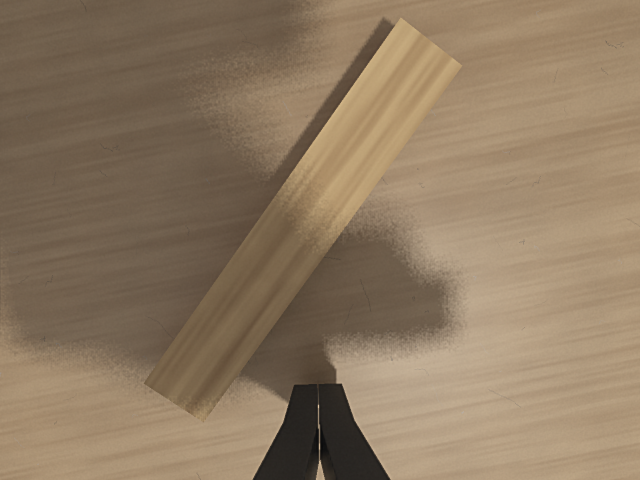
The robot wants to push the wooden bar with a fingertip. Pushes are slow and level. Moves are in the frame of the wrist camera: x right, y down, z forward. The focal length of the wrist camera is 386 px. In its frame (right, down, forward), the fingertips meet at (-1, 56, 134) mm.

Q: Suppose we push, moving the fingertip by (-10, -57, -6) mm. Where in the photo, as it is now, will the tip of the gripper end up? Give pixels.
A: (287, 237)

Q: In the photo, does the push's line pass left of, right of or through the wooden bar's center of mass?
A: Left of it

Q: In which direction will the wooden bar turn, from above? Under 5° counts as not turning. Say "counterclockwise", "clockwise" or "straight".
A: clockwise

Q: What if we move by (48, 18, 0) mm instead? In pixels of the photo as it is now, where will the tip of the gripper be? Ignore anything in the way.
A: (456, 454)

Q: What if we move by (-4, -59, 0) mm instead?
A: (307, 232)
